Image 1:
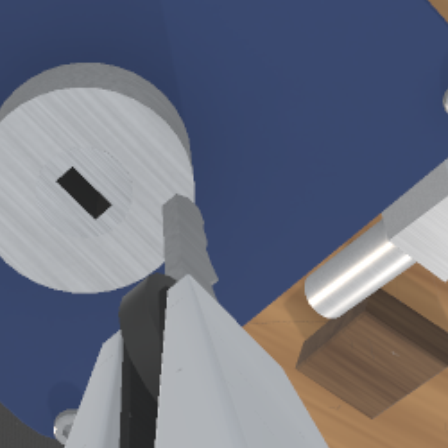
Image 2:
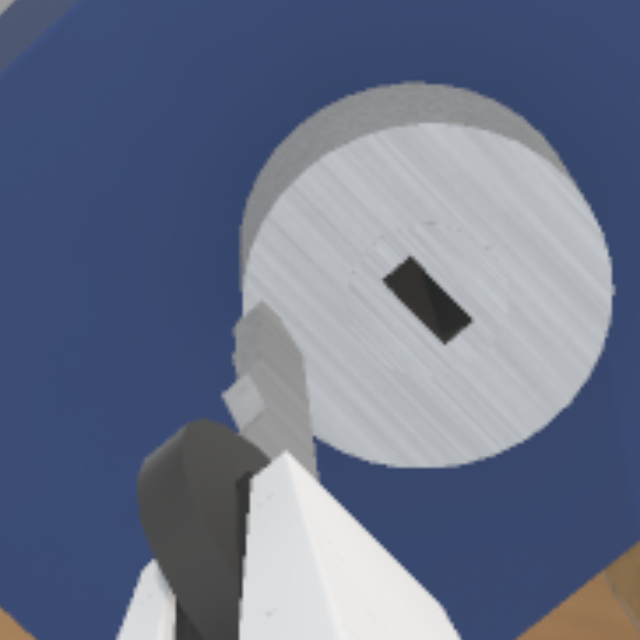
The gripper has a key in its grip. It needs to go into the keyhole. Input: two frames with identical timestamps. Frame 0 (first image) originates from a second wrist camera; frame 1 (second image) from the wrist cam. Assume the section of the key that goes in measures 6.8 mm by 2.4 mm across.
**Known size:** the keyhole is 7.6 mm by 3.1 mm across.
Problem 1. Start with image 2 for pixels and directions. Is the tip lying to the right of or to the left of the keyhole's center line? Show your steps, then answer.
Tip at [259, 319], keyhole at [427, 300]
Gap along the axis ≈ 4.4 mm
Pushed straight in, it lands at [258, 297]
Its miss has a component of 165.7 px left
Scale that way ≈ 12.71 px/mm
Offset = 165.7 / 12.71 = 13.0 mm
Answer: Left
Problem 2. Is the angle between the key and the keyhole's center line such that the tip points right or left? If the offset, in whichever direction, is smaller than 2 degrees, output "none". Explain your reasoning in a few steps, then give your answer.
Tip at [259, 319]
20 mm back along its center line: [267, 438]
If it were straight, that would be at [267, 438]
The difference has a component of 0.0 px left
At about 15.26 px/mm, that's 0.0 / 15.26 = 0.0 mm
Its back end leans asin(0.0 / 20) = 0° that way
Answer: none
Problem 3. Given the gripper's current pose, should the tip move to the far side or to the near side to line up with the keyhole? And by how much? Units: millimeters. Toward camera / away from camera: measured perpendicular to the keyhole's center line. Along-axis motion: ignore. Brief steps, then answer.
Image 2: tip at [259, 319], keyhole at [427, 300]
Image 1: tip at [186, 208], keyhole at [84, 193]
Let g be the gap along the axis, d the offset away from image 2's camera, and s the offset to the right in image 2
s ≈ -13.0 mm
In image 2 it looks -2.3 mm out along the axis: 0.39 g + 0.91 d + 0.11 s = -2.3
In image 1 it looks 0.2 mm out along the axis: 0.39 g - 0.87 d + 0.3 s = 0.2
Solving: g = 4.3 mm, d = -2.8 mm
Answer: Far side, 2.8 mm
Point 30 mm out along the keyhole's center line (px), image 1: [68, 305]
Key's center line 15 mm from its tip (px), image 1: [191, 261]
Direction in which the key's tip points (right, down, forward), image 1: [0.00, -0.26, 0.96]
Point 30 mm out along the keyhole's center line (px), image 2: [484, 483]
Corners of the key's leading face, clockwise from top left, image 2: [239, 319], [262, 300], [280, 318], [257, 337]
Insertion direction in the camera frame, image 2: [0.00, -0.26, 0.96]
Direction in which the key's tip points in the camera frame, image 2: [0.00, -0.26, 0.96]
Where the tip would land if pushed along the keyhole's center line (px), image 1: [185, 195]
